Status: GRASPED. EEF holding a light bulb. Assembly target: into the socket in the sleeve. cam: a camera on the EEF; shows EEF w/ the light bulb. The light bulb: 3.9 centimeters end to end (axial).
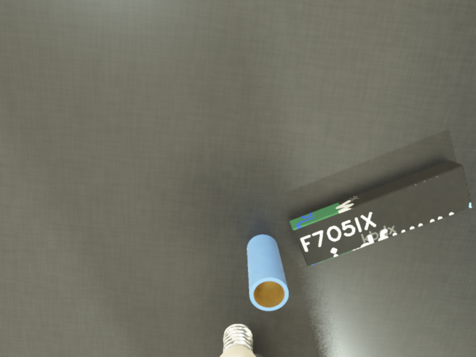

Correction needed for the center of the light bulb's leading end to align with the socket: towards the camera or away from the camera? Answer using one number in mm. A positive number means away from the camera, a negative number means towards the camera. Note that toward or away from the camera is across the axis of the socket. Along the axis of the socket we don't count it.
-11.5
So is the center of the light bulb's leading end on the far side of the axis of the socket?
yes
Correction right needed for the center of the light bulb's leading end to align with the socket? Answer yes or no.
yes
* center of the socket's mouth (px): [269, 294]
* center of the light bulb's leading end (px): [237, 334]
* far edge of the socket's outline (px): [269, 307]
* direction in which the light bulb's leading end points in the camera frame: [0.00, -0.29, 0.96]
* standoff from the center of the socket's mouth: 9.5 mm
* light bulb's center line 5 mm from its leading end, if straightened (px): [237, 343]
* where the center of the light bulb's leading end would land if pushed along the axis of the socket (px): [237, 318]
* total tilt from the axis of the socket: 0°
